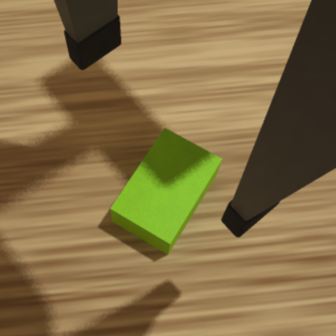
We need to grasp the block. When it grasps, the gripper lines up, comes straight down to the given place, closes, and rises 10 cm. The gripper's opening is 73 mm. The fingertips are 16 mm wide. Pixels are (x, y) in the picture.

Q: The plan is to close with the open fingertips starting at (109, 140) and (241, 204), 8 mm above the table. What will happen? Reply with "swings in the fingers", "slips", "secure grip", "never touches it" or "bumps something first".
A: secure grip
